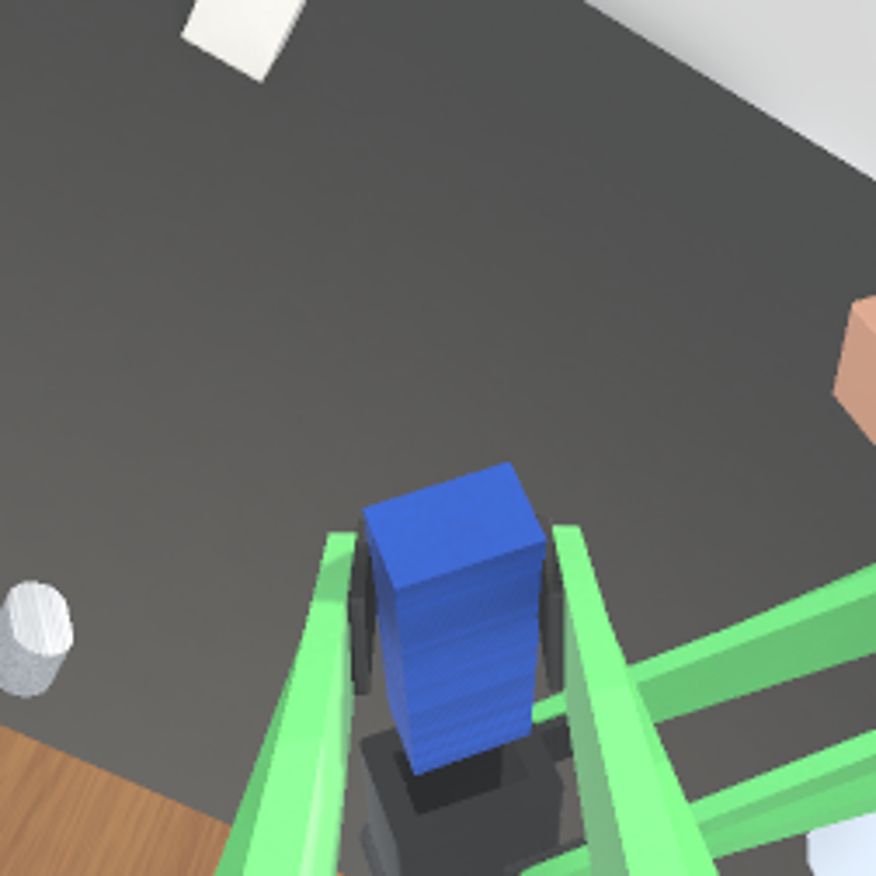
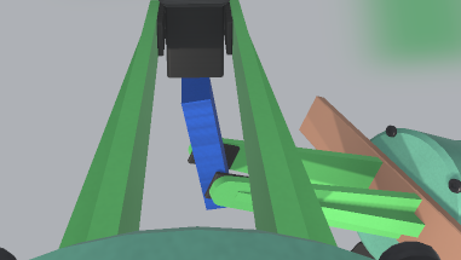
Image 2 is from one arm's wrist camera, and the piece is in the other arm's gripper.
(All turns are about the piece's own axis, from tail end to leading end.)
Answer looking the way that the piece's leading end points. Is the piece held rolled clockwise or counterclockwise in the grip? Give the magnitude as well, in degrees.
18.9° counterclockwise
